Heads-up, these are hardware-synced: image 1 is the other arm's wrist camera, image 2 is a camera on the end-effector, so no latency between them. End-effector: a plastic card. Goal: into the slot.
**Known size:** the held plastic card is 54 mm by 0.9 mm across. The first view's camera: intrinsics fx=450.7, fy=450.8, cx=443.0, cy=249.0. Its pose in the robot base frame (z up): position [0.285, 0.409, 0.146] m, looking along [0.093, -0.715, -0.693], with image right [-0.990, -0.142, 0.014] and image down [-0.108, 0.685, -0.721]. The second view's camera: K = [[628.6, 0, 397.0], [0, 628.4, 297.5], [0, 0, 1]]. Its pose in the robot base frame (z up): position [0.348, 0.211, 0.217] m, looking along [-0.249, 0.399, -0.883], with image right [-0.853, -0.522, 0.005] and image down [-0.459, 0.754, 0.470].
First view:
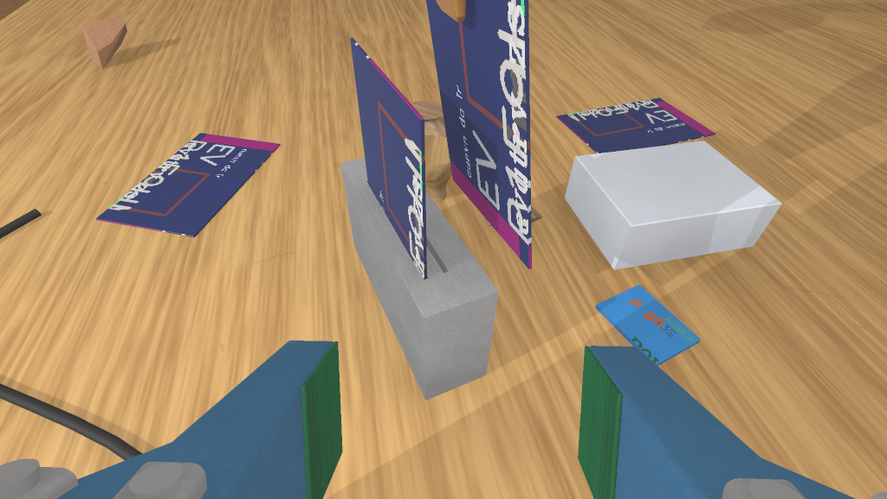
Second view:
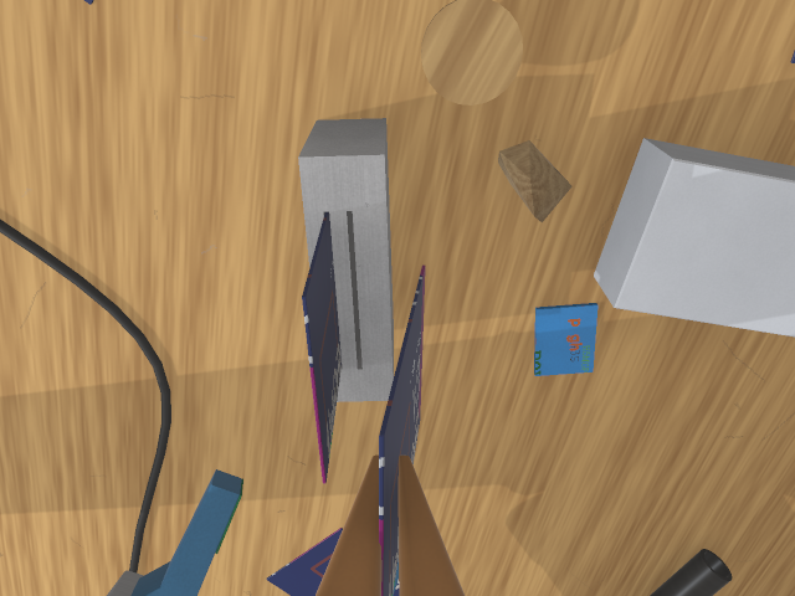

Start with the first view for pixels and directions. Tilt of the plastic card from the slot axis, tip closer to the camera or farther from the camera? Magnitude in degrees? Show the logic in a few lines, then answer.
If it were straight, the plastic card would be seen about 50° from end-on
It's seen about 52° from end-on
Its back end leans 52 - 50 = 2° farther from the camera, so its tip points closer to the camera
Answer: closer, 2 degrees
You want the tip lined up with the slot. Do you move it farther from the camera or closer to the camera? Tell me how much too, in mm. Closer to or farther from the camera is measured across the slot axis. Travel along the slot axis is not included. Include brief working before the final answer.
The first view: tip at (487, 218), slot at (412, 218)
The second view: tip at (421, 346), slot at (355, 295)
Let g be the gap along the axis, d the offset away from the first view's camera, and s the offset to the right in the first view
s ≈ 24.9 mm
In the first view it looks -0.9 mm out along the axis: 0.77 g + 0.64 d - 0.07 s = -0.9
In the second view it looks 13.4 mm out along the axis: 0.47 g - 0.84 d + 0.26 s = 13.4
Solving: g = 5.4 mm, d = -5.2 mm
Answer: farther, 5.2 mm
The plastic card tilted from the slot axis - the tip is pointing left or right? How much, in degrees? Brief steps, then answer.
Tip at (487, 218)
50 mm back along its center line: (472, 63)
If it were straight, that would be at (503, 63)
The difference has a component of 30.8 px left
At about 4.01 px/mm, that's 30.8 / 4.01 = 7.7 mm
Its back end leans asin(7.7 / 50) = 9° that way, so its tip points right
Answer: right, 9 degrees
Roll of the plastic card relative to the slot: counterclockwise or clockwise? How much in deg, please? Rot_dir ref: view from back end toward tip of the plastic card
clockwise, 2 degrees
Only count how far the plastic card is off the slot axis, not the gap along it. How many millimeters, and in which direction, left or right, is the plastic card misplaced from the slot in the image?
24.9 mm, right
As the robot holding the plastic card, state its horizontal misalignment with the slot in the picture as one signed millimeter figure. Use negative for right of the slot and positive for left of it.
-24.9 mm
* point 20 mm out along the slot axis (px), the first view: (410, 169)
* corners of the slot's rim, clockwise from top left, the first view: (383, 178), (387, 177), (447, 270), (442, 271)
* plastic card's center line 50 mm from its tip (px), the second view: (403, 442)
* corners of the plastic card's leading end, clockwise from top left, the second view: (422, 269), (425, 269), (420, 416), (417, 416)
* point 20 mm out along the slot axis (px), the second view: (351, 328)
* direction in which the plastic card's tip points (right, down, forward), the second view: [0.12, -0.39, 0.91]
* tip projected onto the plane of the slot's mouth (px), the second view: (420, 337)
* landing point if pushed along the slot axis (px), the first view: (485, 231)
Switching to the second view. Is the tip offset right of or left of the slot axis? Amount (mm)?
right, 20.7 mm
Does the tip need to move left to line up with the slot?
yes
